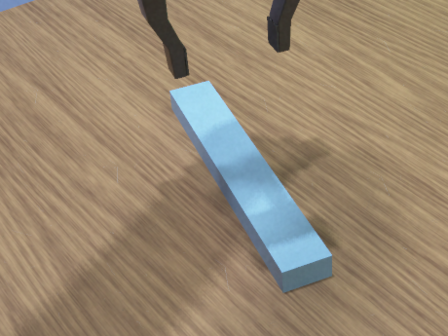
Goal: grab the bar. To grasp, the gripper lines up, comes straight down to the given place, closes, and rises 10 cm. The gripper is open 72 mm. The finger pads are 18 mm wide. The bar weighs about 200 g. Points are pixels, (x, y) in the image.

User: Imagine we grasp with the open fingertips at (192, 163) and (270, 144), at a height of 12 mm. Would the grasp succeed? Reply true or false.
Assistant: true
